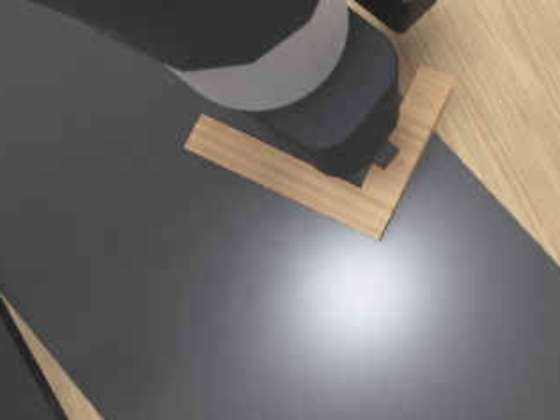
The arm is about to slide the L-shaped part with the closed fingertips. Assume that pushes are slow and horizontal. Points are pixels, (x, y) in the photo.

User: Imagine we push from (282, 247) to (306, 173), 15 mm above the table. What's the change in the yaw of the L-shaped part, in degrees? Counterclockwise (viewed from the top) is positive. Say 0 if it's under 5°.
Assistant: -14

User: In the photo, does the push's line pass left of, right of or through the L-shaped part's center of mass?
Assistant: Left of it

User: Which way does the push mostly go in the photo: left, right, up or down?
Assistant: up
